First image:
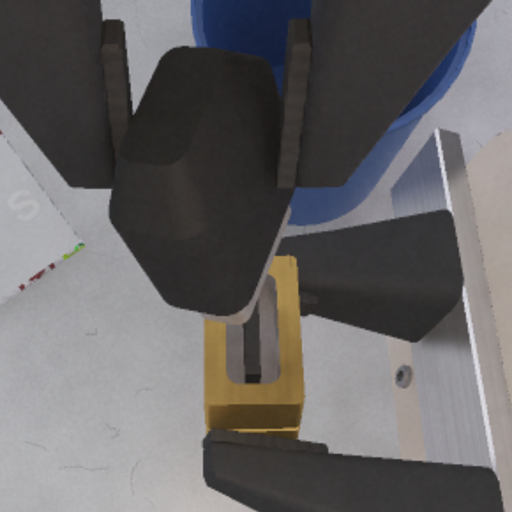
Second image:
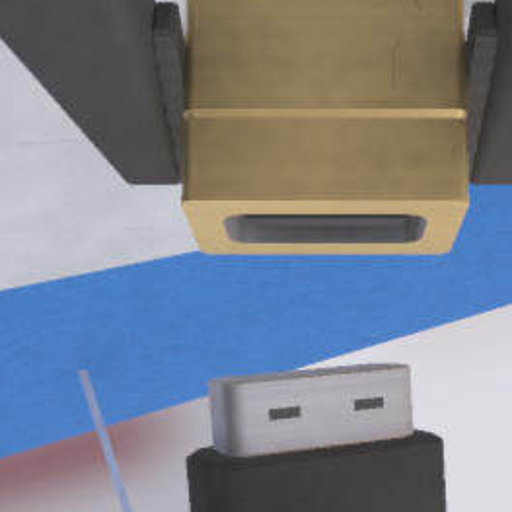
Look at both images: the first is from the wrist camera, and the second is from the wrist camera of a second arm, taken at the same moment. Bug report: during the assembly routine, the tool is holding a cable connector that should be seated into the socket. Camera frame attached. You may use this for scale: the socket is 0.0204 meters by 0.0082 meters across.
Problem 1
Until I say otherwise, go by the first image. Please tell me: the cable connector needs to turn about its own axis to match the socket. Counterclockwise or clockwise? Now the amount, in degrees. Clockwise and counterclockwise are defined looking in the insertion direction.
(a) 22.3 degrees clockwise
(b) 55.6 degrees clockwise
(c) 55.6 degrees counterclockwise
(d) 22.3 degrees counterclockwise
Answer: d

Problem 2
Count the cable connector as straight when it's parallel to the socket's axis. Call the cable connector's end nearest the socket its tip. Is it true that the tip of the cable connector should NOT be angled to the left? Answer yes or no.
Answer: no

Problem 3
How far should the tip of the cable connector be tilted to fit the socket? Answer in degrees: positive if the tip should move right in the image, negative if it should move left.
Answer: -15.5°

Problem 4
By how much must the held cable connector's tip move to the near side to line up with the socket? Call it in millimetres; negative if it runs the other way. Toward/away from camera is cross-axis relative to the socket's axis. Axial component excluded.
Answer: 1

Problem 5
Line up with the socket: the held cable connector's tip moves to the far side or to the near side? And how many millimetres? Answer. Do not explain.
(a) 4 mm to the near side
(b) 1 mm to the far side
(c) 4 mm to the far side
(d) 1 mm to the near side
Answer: d

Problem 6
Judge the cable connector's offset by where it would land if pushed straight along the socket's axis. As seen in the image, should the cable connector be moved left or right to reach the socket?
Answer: Right

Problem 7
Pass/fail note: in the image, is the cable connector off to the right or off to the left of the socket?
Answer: Off to the left

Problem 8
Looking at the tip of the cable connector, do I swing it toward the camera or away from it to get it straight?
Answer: Toward

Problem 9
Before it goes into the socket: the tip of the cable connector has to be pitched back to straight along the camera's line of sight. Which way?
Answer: Toward the lens

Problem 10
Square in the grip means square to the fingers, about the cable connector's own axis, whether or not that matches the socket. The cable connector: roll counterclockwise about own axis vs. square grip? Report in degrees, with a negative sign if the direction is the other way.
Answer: -21.7
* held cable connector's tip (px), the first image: (245, 260)
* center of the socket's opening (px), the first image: (252, 326)
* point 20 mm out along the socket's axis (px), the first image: (255, 243)
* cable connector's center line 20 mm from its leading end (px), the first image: (203, 169)
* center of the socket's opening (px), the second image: (325, 229)
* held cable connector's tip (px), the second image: (310, 371)
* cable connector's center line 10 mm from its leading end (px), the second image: (316, 468)
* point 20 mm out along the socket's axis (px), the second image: (325, 423)
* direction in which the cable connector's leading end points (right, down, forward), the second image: [-0.07, -0.99, -0.13]
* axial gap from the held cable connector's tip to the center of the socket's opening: 15 mm
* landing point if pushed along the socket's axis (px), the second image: (310, 233)
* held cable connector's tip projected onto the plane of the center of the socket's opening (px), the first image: (244, 318)

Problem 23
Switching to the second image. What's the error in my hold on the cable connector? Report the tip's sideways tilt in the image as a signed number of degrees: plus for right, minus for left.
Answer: -3.9°

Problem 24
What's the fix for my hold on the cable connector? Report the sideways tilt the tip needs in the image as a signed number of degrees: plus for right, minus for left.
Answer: 3.9°

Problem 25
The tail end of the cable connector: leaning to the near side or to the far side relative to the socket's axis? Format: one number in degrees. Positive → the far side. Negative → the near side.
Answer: 15.7

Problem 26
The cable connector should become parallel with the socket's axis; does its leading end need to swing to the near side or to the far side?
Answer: far side
